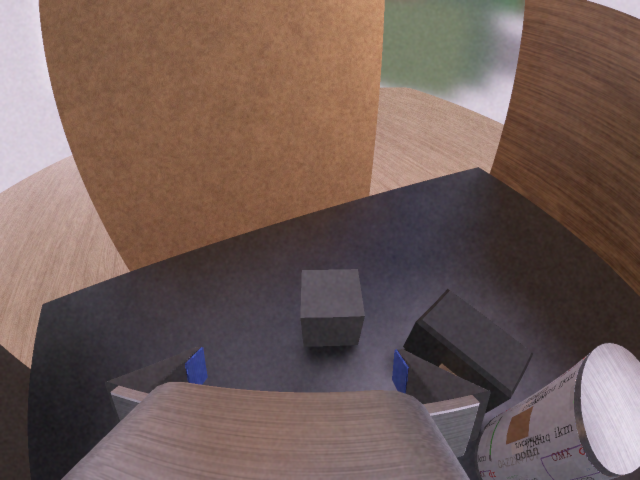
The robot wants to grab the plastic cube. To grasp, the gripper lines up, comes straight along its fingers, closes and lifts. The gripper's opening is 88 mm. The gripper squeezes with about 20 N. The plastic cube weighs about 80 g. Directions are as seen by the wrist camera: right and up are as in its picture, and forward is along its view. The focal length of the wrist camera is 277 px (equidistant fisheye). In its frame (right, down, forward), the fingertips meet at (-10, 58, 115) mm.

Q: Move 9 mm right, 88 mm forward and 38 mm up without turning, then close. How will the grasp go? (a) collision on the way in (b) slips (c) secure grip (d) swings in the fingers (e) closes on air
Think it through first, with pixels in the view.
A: Open fingertips: (259, 267) and (377, 266)
Their height above the table: 58 mm
Way in: clear.
Between the pads: nothing. They close 9 mm to the side of it.
Answer: e

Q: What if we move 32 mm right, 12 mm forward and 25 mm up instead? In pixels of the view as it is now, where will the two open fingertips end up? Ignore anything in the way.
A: (273, 309) and (449, 303)

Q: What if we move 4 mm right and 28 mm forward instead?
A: (230, 343) and (387, 343)

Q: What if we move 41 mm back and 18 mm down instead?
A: (175, 442) and (414, 451)

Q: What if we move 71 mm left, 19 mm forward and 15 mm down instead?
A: (123, 355) and (251, 374)

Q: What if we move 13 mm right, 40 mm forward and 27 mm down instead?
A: (254, 377) and (394, 374)

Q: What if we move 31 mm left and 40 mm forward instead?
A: (185, 331) and (324, 338)

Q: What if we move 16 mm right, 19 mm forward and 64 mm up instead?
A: (242, 227) and (417, 226)

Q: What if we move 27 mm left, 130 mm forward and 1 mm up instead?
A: (232, 301) and (327, 302)
